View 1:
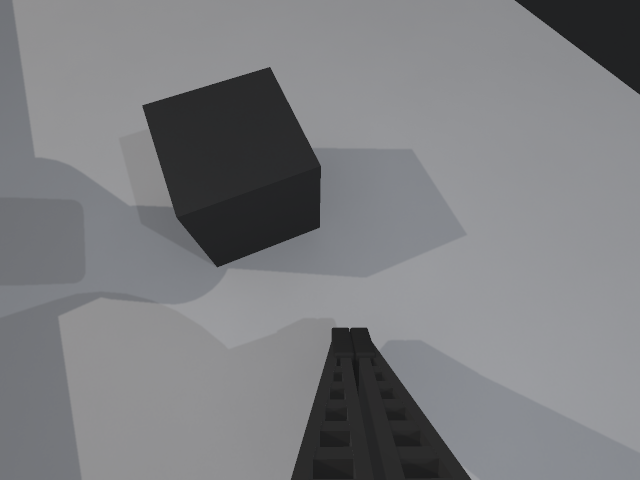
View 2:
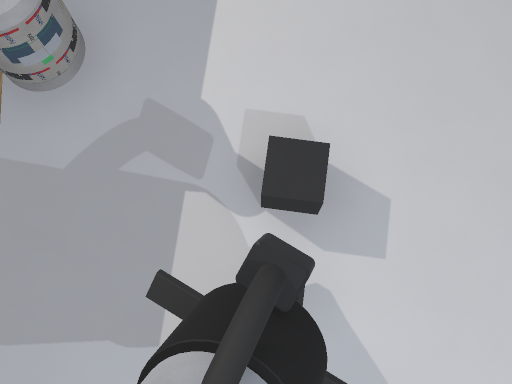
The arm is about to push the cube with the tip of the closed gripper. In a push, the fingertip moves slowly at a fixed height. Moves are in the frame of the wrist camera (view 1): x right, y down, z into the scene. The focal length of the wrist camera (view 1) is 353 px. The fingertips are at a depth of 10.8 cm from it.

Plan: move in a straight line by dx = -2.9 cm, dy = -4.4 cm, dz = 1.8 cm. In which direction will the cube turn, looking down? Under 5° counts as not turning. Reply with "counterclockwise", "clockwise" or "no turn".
no turn

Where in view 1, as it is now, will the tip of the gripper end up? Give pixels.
(262, 216)

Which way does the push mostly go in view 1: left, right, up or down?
up

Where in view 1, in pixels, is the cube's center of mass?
(241, 174)
